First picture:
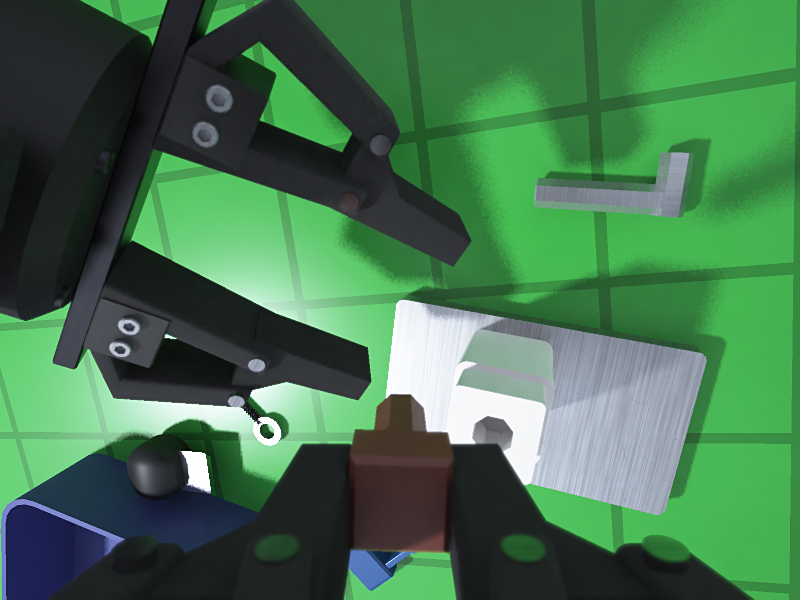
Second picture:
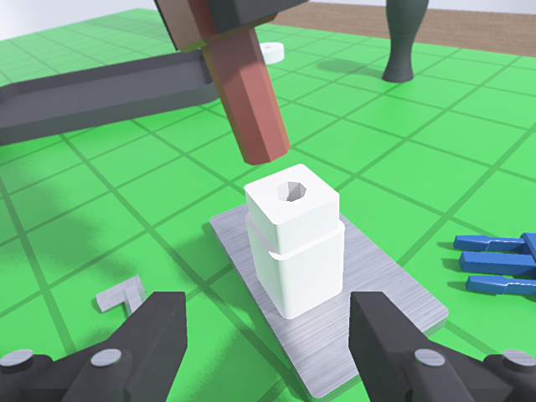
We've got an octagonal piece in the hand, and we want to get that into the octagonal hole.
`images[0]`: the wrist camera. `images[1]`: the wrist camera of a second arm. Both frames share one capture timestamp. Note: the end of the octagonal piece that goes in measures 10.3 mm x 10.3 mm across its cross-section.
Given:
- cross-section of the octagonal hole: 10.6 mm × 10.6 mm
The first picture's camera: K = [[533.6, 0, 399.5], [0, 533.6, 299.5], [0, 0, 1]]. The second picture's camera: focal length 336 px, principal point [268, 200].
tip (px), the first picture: [400, 416]
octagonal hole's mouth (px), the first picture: [492, 435]
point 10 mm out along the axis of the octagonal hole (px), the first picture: [488, 453]
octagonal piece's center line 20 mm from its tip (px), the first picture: [400, 458]
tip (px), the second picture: [267, 154]
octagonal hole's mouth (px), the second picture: [289, 191]
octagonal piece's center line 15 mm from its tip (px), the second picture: [244, 88]
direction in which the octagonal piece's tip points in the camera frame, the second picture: [0.31, 0.84, 0.45]
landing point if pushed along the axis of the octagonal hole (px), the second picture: [279, 244]
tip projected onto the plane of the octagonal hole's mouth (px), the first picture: [429, 370]
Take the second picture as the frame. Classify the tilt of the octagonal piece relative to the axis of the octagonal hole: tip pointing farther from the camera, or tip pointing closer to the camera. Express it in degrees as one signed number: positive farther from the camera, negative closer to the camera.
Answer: -11
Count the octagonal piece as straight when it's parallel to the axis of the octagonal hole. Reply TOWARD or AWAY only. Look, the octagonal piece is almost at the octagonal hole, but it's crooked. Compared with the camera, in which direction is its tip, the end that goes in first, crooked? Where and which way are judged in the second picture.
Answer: TOWARD
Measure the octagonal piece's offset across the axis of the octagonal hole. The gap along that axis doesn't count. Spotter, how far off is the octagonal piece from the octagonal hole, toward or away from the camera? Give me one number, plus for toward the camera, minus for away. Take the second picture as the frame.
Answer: +23.8 mm
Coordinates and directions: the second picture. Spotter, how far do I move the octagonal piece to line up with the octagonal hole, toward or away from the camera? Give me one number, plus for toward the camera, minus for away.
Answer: -23.8 mm
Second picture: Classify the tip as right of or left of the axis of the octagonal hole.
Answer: left
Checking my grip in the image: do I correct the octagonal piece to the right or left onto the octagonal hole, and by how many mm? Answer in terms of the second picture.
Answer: Right, 4.9 mm
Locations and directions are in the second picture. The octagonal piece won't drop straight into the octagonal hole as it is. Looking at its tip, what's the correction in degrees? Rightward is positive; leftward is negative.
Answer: -11°
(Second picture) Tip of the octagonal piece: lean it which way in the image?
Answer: Left
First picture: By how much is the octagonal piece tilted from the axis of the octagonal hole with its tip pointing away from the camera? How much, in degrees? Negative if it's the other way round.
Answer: 9
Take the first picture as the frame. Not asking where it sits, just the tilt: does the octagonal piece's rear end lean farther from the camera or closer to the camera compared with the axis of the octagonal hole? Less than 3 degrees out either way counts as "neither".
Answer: closer
